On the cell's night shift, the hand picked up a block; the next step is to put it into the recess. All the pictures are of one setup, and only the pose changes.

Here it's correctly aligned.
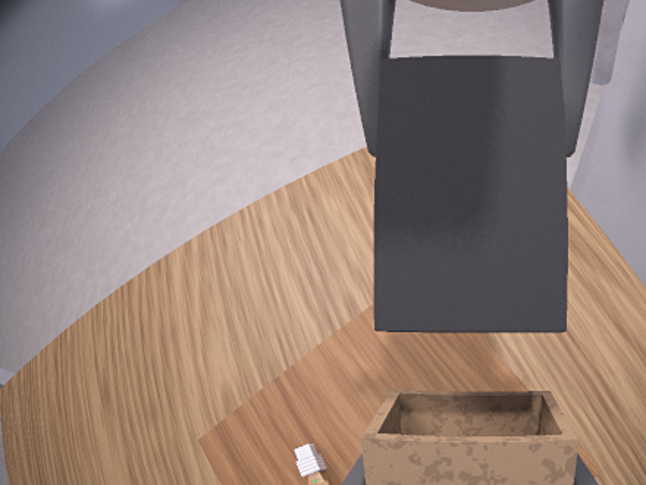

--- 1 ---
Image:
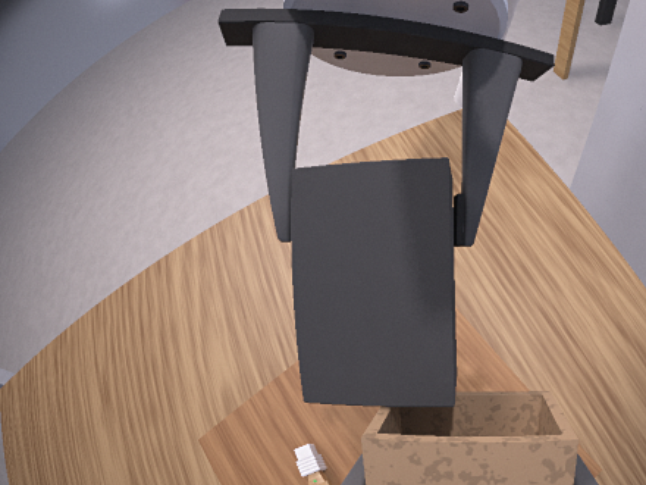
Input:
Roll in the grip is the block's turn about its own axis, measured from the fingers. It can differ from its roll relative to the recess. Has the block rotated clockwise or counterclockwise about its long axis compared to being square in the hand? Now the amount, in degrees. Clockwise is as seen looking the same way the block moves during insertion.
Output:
Clockwise, 21 degrees
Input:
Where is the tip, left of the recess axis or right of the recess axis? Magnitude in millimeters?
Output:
Left, 24.6 mm
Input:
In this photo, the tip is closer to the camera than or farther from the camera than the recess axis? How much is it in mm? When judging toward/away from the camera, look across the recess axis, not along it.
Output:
Farther, 17.2 mm
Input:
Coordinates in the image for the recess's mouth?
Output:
(470, 413)

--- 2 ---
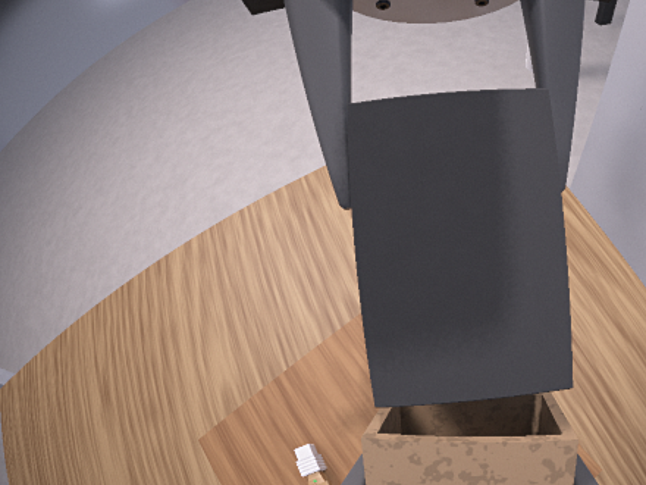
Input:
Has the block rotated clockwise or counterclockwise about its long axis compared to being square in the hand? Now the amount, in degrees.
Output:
Clockwise, 5 degrees
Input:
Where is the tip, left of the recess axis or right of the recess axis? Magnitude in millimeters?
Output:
Right, 0.3 mm
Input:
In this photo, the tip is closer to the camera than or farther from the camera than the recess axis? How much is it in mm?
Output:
Closer, 6.1 mm
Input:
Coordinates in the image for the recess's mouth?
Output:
(470, 413)

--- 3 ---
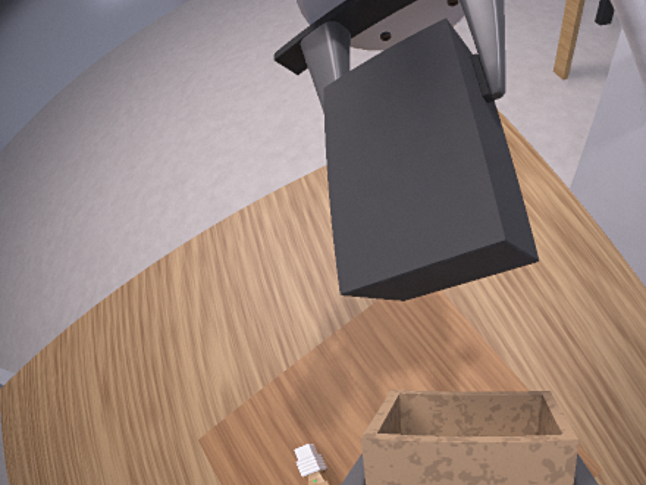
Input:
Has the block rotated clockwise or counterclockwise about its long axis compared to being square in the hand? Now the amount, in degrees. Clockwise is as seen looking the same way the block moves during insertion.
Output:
0 degrees
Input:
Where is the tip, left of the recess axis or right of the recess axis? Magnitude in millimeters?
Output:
Left, 7.0 mm
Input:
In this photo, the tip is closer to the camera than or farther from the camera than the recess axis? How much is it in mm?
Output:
Closer, 2.5 mm
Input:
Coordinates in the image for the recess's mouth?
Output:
(470, 413)

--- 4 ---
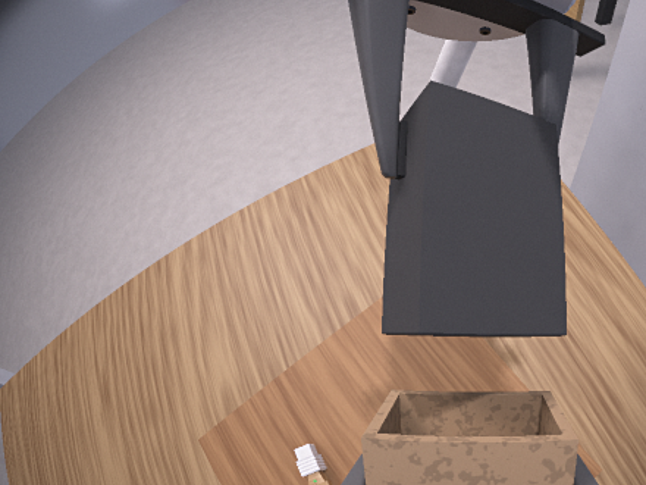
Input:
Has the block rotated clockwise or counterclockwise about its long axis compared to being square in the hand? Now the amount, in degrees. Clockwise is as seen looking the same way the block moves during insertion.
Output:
Counterclockwise, 1 degree
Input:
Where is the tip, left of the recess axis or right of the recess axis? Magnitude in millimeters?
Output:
Right, 0.6 mm
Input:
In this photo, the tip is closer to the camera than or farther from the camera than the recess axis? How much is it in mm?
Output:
Farther, 6.2 mm
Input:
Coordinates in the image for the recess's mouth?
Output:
(470, 413)

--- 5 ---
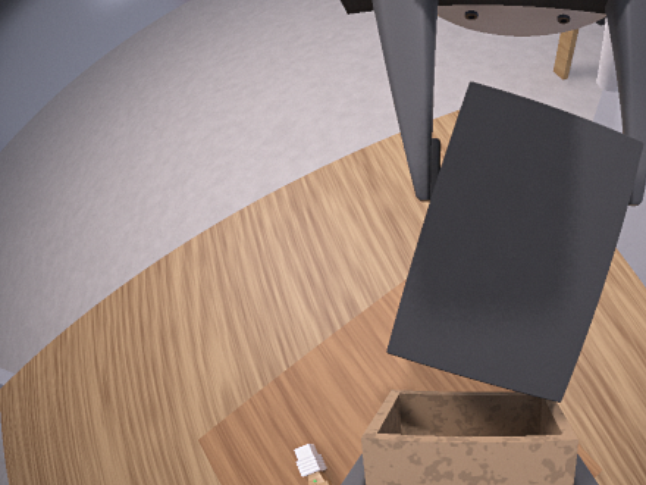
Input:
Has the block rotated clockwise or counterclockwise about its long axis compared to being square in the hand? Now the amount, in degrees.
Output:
Counterclockwise, 1 degree
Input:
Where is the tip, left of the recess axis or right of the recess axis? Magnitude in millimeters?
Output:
Right, 1.1 mm
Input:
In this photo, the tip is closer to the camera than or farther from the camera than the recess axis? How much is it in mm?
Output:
Farther, 2.3 mm
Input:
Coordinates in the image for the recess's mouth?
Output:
(470, 413)

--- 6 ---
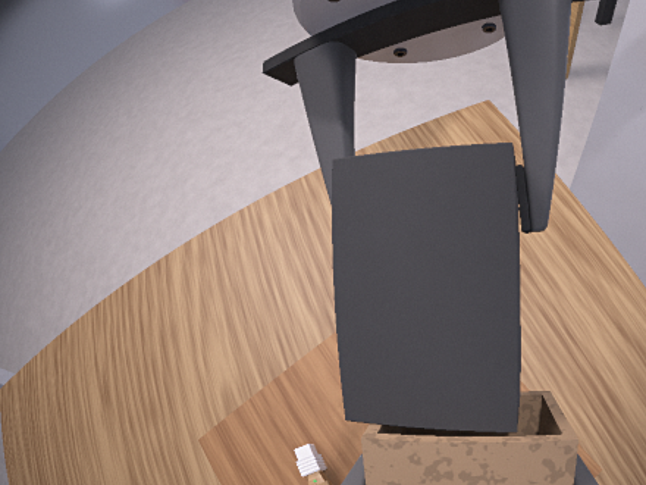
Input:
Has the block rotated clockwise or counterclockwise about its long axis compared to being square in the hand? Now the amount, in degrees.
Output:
Counterclockwise, 9 degrees
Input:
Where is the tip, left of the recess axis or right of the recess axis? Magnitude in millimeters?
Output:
Left, 8.5 mm
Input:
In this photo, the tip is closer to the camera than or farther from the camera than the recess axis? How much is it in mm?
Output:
Farther, 2.0 mm
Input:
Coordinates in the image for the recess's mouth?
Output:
(470, 413)

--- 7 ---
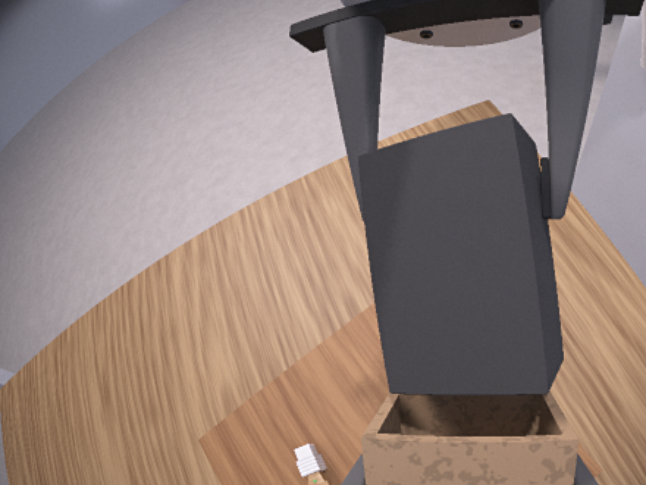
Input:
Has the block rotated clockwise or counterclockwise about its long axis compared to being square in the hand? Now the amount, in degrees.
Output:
Clockwise, 9 degrees
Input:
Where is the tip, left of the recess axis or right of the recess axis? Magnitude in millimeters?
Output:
Right, 3.1 mm
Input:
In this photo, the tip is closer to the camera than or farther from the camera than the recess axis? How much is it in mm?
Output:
Farther, 7.1 mm
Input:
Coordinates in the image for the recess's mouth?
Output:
(470, 413)
